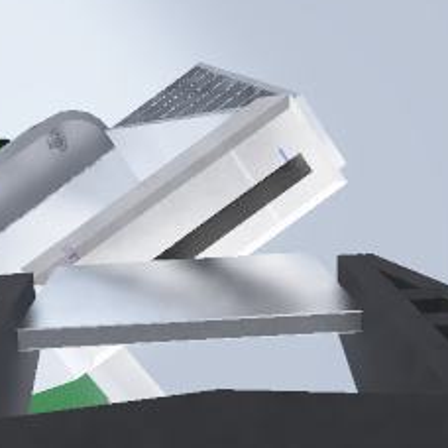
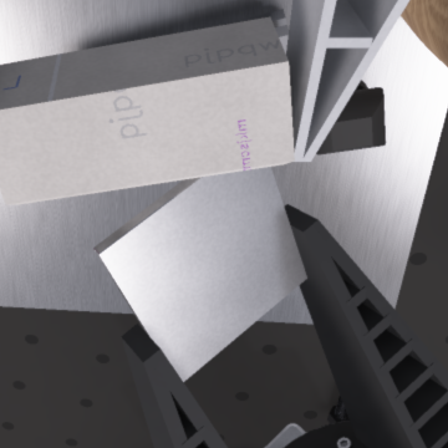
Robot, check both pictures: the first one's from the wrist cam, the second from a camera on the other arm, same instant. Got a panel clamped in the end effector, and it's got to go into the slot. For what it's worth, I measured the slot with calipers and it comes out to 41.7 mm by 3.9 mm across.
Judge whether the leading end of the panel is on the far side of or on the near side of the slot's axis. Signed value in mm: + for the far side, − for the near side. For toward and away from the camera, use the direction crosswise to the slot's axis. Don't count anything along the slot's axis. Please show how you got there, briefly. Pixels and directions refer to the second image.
The second image: leading end at (178, 188), slot at (139, 168)
The first image: leading end at (183, 266), slot at (206, 234)
Let g be the gap along the axis, d the offset away from the second image's camera, and s the offset to the right in the second image
s ≈ 6.6 mm
In the second image it looks 5.5 mm out along the axis: 0.82 g - 0.57 d + 0.02 s = 5.5
In the first image it looks 6.1 mm across the axis (down is positive): -0.63 d + 0.77 s = 6.1
Solving: g = 5.4 mm, d = -1.6 mm
So: -1.6
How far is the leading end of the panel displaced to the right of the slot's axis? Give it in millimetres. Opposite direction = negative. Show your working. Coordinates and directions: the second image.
Leading end at (178, 188), slot at (139, 168)
Gap along the axis ≈ 5.4 mm
Pushed straight in, it lands at (174, 166)
Its miss has a component of 34.2 px right
Scale that way ≈ 5.21 px/mm
Offset = 34.2 / 5.21 = 6.6 mm
So: +6.6
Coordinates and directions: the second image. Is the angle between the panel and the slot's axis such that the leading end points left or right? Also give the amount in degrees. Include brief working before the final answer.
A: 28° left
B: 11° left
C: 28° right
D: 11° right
Leading end at (178, 188)
30 mm back along its center line: (221, 281)
If it were straight, that would be at (198, 294)
The difference has a component of 24.9 px right
At about 4.5 px/mm, that's 24.9 / 4.5 = 5.5 mm
Its tail end leans asin(5.5 / 30) = 11° that way, so its leading end points left
So: B
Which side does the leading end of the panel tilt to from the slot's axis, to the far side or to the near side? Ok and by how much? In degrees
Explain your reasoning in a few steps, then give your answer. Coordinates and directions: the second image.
Leading end at (178, 188)
30 mm back along its center line: (221, 281)
If it were straight, that would be at (198, 294)
The difference has a component of 5.8 px to the far side
At about 3.3 px/mm, that's 5.8 / 3.3 = 1.8 mm
Its tail end leans asin(1.8 / 30) = 3° that way, so its leading end points to the near side
So: 3° to the near side
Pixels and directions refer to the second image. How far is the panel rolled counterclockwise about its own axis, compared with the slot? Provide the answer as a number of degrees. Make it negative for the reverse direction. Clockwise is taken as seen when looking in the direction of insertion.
-31
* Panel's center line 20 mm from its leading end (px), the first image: (185, 288)
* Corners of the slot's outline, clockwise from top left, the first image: (97, 299), (300, 152), (313, 171), (111, 318)
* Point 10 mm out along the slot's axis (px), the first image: (220, 240)
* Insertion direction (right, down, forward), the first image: [-0.17, -0.12, 0.98]
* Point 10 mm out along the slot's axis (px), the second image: (148, 208)
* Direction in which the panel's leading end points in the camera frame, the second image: [-0.36, -0.71, -0.61]
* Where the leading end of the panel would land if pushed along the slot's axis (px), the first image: (176, 263)
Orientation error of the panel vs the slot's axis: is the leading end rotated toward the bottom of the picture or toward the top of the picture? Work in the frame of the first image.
Up
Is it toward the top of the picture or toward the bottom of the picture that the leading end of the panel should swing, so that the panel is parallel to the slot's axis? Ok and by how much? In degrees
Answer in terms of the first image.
2° down
